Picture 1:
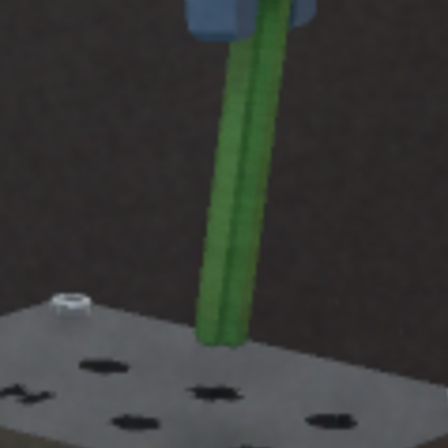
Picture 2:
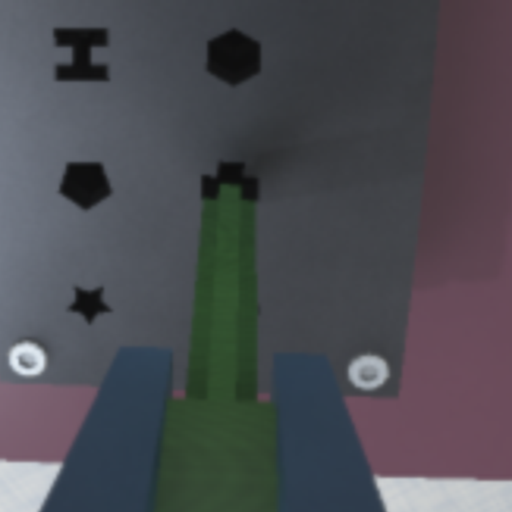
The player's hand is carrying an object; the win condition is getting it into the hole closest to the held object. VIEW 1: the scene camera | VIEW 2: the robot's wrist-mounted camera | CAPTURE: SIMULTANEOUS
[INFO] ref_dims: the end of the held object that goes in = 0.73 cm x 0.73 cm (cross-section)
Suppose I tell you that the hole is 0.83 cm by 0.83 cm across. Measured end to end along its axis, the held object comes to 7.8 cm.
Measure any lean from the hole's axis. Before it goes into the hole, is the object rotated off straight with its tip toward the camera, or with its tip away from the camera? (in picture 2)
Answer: It's rotated with its tip toward the camera.

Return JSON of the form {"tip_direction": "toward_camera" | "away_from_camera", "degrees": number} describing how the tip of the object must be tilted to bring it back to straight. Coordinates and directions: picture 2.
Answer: {"tip_direction": "away_from_camera", "degrees": 2}

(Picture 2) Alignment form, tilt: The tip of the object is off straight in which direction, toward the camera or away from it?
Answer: The tip is off straight by 2° toward the camera.
